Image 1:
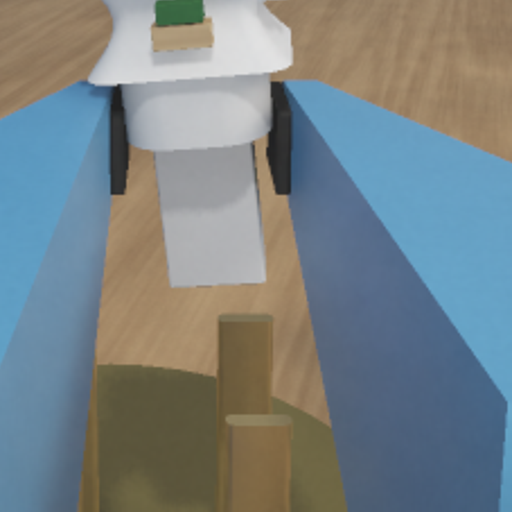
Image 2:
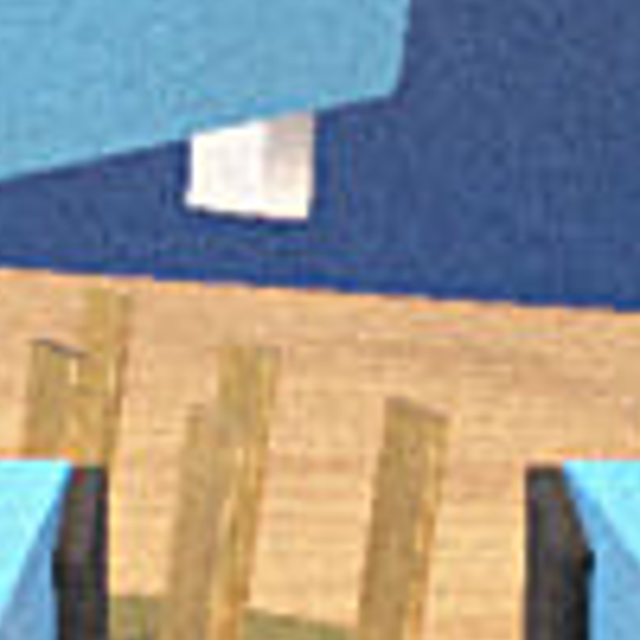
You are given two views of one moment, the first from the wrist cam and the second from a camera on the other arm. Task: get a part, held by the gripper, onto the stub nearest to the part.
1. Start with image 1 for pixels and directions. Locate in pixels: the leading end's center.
(218, 274)
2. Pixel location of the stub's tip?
(258, 419)
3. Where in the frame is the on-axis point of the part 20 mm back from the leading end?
(204, 145)
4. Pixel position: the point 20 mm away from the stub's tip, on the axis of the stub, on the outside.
(261, 293)
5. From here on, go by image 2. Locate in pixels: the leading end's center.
(247, 211)
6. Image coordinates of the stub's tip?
(220, 415)
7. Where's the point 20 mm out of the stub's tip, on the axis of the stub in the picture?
(245, 224)
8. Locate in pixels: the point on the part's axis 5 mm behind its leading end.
(250, 164)
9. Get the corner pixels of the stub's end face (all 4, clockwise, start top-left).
(184, 404), (203, 404), (257, 426), (238, 427)
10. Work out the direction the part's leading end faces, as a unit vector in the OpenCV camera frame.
[-0.06, 1.00, 0.04]
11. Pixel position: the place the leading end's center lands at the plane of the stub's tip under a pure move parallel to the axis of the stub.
(223, 400)
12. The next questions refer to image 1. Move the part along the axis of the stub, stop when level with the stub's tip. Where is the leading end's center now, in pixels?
(217, 399)
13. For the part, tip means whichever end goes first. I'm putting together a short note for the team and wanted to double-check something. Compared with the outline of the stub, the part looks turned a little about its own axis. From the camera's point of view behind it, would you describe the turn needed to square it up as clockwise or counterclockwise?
Counterclockwise
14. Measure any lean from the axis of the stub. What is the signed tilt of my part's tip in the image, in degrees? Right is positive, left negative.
6°
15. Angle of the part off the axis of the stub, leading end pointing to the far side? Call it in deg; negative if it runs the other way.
0
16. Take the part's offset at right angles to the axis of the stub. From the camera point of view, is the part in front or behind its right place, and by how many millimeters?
Behind, 4.1 mm
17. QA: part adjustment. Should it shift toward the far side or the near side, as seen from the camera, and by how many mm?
Near side, 4.1 mm
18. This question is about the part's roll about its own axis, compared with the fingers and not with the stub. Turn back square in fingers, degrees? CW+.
-6°
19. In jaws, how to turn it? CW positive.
-6°
